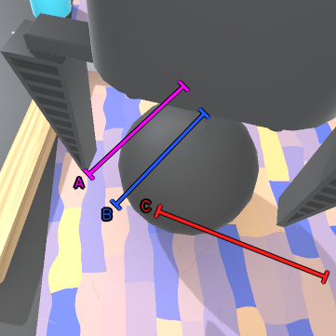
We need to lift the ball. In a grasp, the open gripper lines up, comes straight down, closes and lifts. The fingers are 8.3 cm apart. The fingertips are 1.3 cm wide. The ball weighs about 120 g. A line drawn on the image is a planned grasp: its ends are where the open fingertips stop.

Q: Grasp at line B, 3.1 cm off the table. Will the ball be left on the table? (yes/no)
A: no
